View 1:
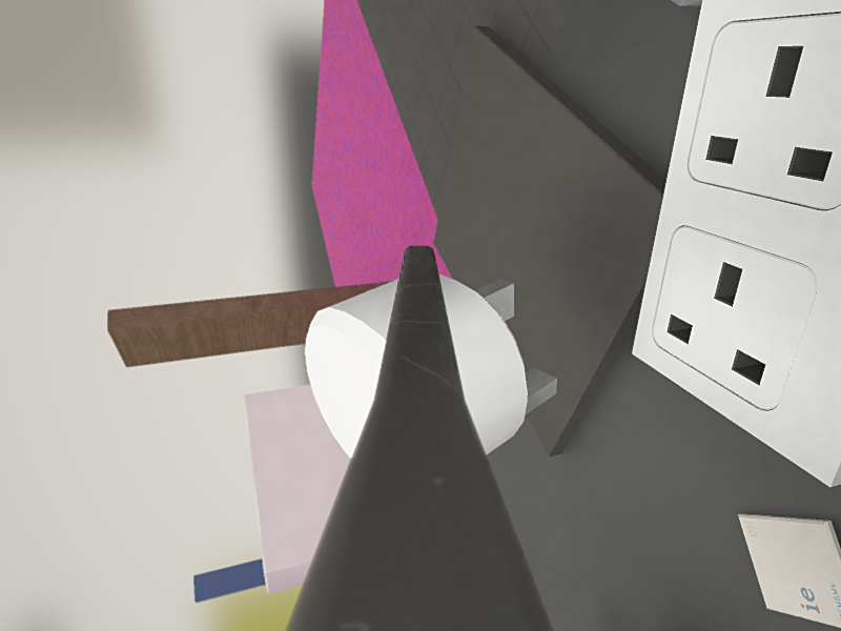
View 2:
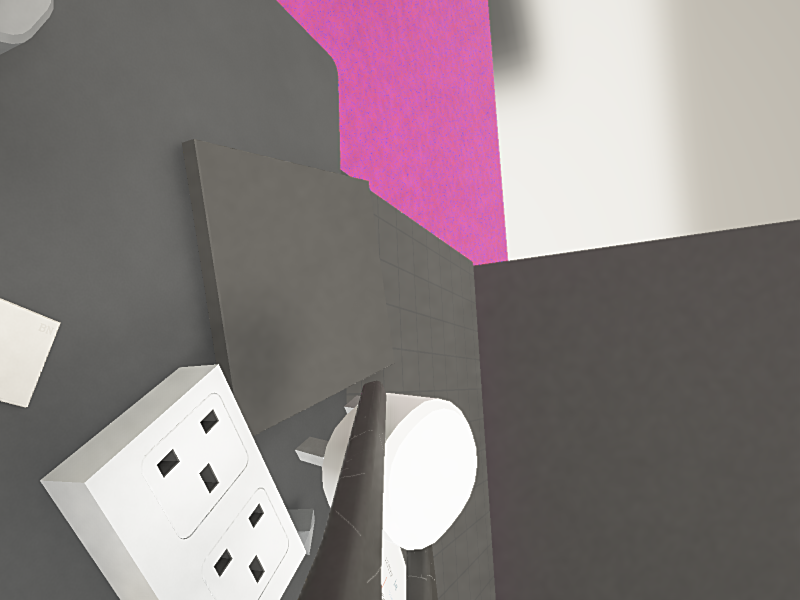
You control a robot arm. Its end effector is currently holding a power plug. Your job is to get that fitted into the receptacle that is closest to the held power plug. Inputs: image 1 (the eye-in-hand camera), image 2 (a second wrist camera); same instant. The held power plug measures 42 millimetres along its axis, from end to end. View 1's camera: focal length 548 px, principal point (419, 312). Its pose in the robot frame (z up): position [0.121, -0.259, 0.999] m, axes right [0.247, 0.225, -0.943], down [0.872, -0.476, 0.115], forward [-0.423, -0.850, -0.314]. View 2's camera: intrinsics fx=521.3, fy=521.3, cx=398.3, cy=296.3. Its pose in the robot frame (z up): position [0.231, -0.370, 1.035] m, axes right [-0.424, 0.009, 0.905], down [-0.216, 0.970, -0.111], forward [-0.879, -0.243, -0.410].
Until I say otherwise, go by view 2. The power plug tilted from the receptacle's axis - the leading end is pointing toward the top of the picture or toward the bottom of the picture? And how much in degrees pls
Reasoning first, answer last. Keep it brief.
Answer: Leading end at (340, 449)
30 mm back along its center line: (404, 465)
If it were straight, that would be at (424, 450)
The difference has a component of 15.6 px toward the bottom of the picture
At about 3.51 px/mm, that's 15.6 / 3.51 = 4.4 mm
Its tail end leans asin(4.4 / 30) = 8° that way, so its leading end points toward the top of the picture
=> up, 8°
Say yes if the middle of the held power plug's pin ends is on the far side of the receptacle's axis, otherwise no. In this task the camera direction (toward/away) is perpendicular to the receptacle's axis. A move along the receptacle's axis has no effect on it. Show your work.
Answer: View 2: leading end at (340, 449), receptacle at (201, 462)
View 1: leading end at (508, 326), receptacle at (720, 312)
Let g be the gap along the axis, d the offset away from view 2's camera, and s the offset downward in view 2
s ≈ -5.0 mm
In view 2 it looks 42.9 mm out along the axis: 0.71 g + 0.71 d + 0.01 s = 42.9
In view 1 it looks -4.1 mm across the axis (down is positive): -0.95 d - 0.31 s = -4.1
Solving: g = 54.5 mm, d = 5.9 mm
=> yes
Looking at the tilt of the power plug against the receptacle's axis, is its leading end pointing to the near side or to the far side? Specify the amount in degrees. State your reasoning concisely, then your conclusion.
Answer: If it were straight, the power plug would be seen about 59° from end-on
It's seen about 39° from end-on
Its tail end leans 59 - 39 = 20° to the near side, so its leading end points to the far side
=> far side, 20°
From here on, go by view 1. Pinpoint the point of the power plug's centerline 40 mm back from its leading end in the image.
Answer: (366, 403)
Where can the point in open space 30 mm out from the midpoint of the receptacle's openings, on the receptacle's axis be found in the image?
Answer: (620, 327)
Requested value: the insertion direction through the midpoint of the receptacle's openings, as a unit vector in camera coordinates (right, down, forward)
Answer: [0.94, -0.11, 0.31]
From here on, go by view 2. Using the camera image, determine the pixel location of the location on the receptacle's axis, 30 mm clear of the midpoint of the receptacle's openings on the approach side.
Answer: (267, 463)
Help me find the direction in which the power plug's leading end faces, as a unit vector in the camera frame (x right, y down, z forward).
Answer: [-0.70, 0.05, 0.72]
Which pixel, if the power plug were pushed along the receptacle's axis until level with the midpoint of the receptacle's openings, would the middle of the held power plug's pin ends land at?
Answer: (214, 448)
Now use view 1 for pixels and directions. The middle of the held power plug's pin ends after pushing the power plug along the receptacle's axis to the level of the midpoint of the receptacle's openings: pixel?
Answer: (696, 300)
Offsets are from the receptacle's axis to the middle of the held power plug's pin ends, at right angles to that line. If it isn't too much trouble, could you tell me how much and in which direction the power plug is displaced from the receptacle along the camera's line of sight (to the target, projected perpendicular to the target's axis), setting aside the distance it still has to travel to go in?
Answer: 6.7 mm away from the camera
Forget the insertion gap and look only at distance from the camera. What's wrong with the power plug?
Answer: Too far from the camera.
